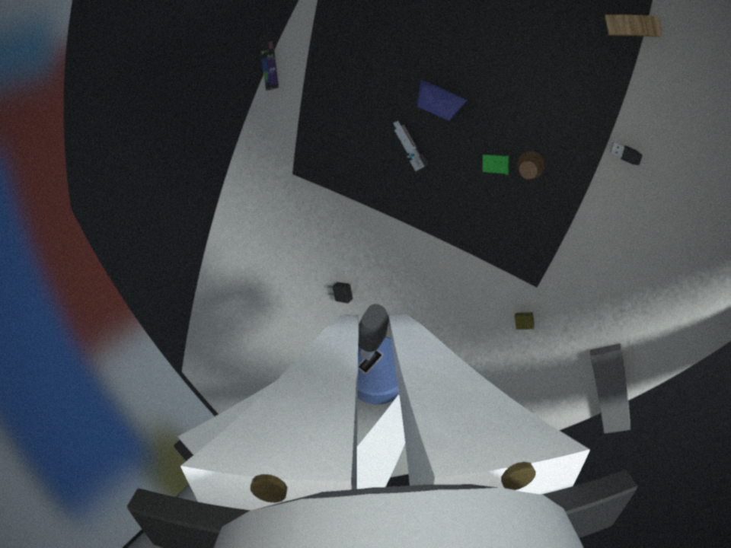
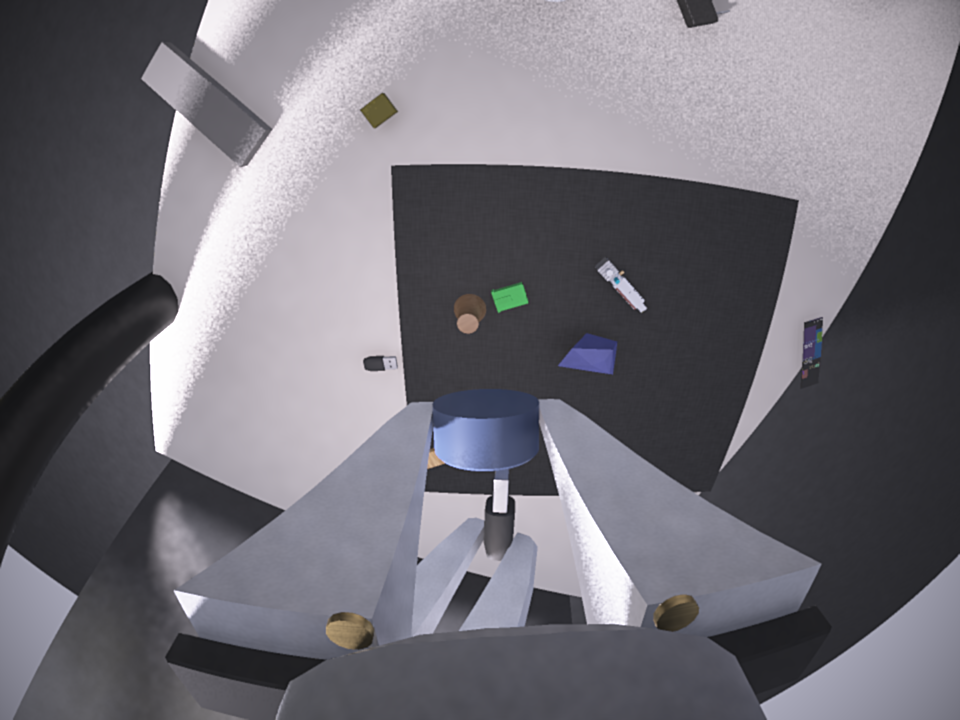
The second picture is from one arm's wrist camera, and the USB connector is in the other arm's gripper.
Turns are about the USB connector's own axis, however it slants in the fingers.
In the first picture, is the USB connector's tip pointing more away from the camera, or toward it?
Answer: Away

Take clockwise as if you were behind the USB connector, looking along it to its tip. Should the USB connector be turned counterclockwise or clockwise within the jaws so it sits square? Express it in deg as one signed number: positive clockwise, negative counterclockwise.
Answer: -31

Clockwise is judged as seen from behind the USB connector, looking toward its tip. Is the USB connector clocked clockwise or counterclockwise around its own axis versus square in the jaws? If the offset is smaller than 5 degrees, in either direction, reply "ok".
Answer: Clockwise
